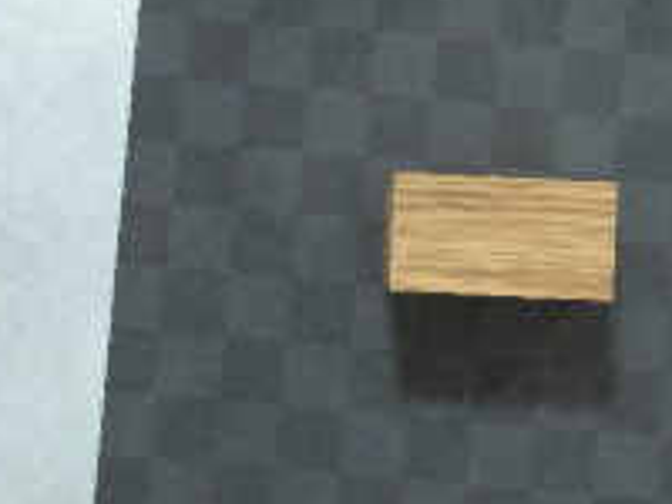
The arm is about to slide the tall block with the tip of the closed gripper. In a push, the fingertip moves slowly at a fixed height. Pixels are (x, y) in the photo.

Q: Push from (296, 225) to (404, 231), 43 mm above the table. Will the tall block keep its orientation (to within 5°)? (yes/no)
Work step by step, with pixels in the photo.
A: In the photo, it goes mostly right.
The center of mass is at (494, 234).
The push's line passes through the center of mass.
Pushing right, through the center of mass, slides it with almost no turn.
Answer: yes
